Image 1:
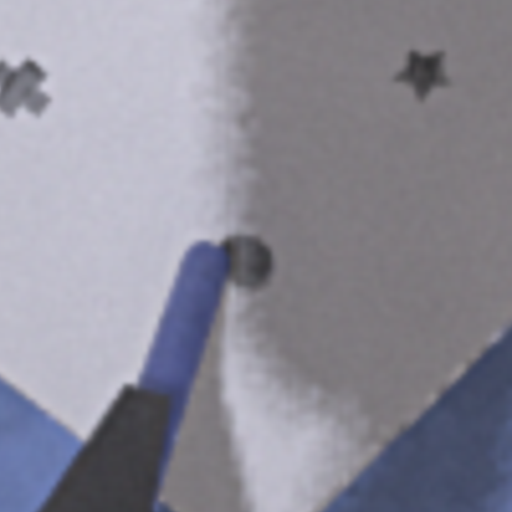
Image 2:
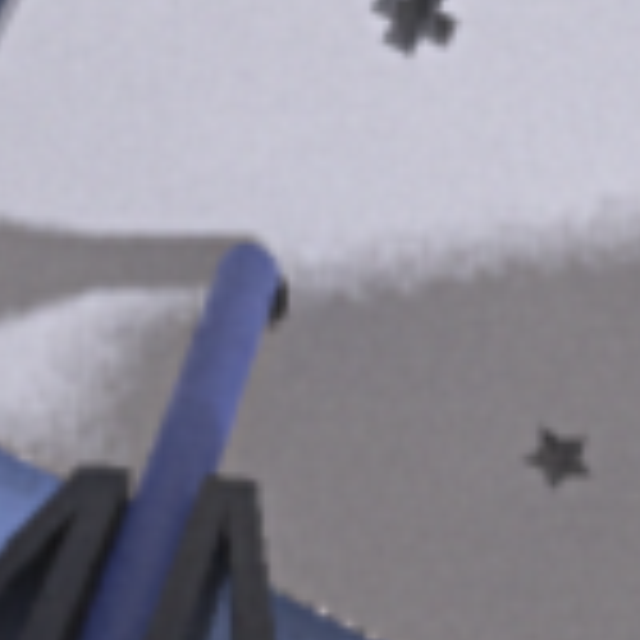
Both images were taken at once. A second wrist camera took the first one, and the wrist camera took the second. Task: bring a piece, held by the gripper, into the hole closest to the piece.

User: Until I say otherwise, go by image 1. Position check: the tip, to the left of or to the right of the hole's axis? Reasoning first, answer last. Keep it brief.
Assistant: Tip at (206, 263), hole at (242, 264)
Gap along the axis ≈ 1.9 mm
Pushed straight in, it lands at (209, 255)
Its miss has a component of 34.6 px to the left
Scale that way ≈ 9.27 px/mm
Offset = 34.6 / 9.27 = 3.7 mm
So: left
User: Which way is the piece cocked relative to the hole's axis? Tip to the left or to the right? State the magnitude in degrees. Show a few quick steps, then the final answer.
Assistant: Tip at (206, 263)
20 mm back along its center line: (173, 359)
If it were straight, that would be at (173, 359)
The difference has a component of 0.2 px to the right
At about 10.18 px/mm, that's 0.2 / 10.18 = 0.0 mm
Its rear end leans asin(0.0 / 20) = 0° that way
So: 0 degrees
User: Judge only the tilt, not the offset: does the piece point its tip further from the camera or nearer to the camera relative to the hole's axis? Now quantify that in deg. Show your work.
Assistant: If it were straight, the piece would be seen about 30° from end-on
It's seen about 29° from end-on
Its rear end leans 30 - 29 = 1° nearer to the camera, so its tip points further from the camera
So: further, 1 degree
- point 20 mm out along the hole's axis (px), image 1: (213, 360)
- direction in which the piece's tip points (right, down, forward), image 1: [0.14, -0.33, 0.93]
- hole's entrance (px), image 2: (252, 298)
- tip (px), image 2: (249, 270)
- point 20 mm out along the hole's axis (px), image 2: (211, 419)
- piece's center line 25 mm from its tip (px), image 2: (196, 424)
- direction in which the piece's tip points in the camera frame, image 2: [0.14, -0.33, 0.93]
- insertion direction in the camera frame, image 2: [0.14, -0.33, 0.93]
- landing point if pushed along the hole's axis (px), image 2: (253, 260)
